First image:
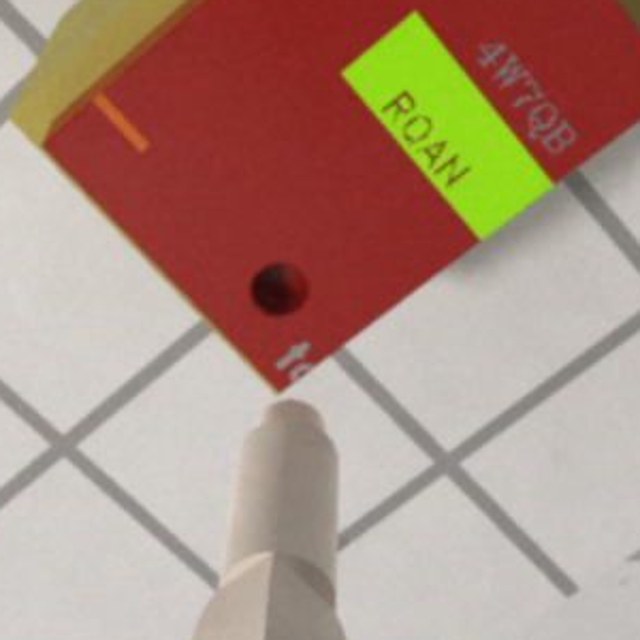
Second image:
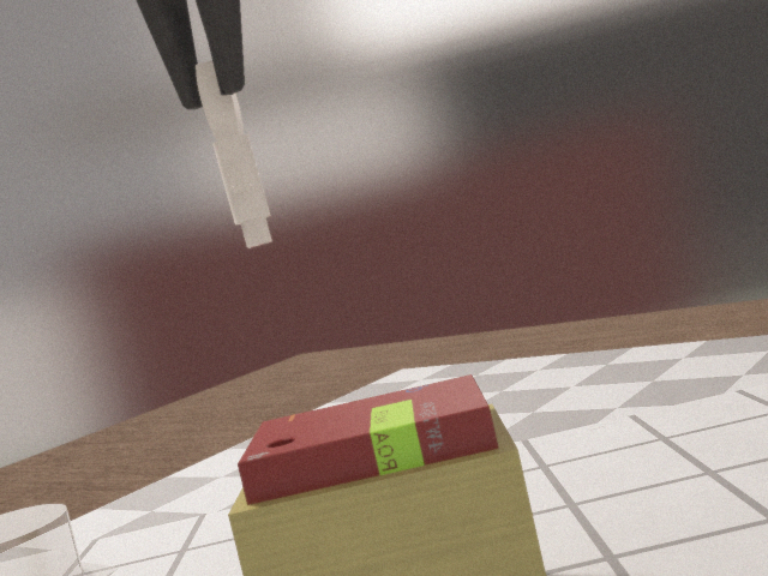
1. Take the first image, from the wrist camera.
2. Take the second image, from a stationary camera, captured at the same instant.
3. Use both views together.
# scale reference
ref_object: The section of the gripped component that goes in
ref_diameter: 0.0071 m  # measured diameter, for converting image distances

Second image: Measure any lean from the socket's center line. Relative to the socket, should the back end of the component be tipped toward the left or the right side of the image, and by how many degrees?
Toward the right side, 1.9 degrees
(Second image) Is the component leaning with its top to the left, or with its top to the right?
Top to the left
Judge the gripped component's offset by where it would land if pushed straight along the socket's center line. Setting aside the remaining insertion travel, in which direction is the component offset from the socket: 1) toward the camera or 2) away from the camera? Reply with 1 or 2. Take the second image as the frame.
2
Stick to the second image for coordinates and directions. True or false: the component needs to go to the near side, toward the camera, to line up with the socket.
True
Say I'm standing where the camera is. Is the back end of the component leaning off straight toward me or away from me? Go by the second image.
Away
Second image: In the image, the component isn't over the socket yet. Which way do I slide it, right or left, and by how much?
Left, 7.1 mm
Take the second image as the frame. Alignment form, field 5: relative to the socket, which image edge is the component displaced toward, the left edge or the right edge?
Right edge
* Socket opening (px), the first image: (280, 290)
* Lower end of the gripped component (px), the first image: (290, 428)
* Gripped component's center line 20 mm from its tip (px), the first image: (282, 536)
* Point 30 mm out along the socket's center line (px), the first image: (280, 391)
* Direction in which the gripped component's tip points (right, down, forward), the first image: [0.05, -0.50, 0.87]
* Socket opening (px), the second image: (281, 442)
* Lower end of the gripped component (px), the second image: (259, 244)
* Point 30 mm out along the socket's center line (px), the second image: (255, 337)
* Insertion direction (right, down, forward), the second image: [0.23, 0.97, 0.07]
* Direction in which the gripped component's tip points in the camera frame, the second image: [0.26, 0.96, 0.05]
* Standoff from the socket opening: 54.3 mm
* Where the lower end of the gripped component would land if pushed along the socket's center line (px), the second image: (305, 432)
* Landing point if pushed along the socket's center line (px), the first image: (287, 233)
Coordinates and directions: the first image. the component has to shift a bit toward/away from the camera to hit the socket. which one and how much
away, 8.4 mm
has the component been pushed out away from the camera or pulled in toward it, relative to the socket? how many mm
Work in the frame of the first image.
pulled in toward the camera, 8.4 mm
